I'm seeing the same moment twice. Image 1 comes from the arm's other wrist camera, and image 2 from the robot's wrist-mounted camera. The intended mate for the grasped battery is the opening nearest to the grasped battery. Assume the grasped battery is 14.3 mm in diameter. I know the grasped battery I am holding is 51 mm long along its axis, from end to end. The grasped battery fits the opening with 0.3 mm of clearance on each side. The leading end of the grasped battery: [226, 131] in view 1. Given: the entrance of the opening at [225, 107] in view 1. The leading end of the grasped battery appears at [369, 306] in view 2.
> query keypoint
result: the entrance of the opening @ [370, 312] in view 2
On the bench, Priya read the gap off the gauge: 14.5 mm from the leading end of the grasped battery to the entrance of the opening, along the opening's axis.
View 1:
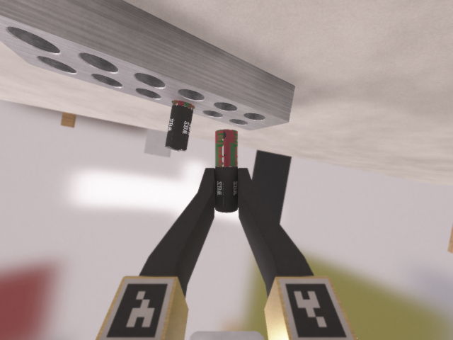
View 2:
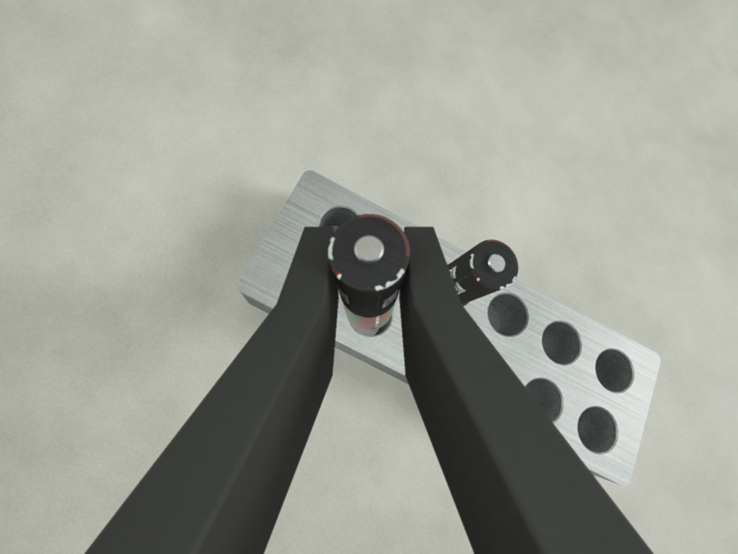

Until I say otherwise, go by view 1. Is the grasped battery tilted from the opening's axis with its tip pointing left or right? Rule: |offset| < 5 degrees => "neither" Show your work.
Tip at [226, 131]
50 mm back along its center line: [226, 210]
If it were straight, that would be at [212, 209]
The difference has a component of 13.6 px right
At about 1.57 px/mm, that's 13.6 / 1.57 = 8.7 mm
Its rear end leans asin(8.7 / 50) = 10° that way, so its tip points left
Final answer: Left

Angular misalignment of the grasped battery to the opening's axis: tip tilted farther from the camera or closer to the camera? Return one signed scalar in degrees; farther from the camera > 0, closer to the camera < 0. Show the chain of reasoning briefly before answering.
If it were straight, the grasped battery would be seen about 78° from end-on
It's seen about 81° from end-on
Its rear end leans 81 - 78 = 3° farther from the camera, so its tip points closer to the camera
Final answer: -3
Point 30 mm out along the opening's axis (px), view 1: [217, 154]
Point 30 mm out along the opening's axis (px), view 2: [390, 297]
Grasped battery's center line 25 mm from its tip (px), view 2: [369, 285]
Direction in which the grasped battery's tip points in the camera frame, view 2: [0.00, 0.26, 0.97]
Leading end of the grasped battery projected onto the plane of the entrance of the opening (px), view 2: [361, 312]
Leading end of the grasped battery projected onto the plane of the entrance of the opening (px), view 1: [230, 108]
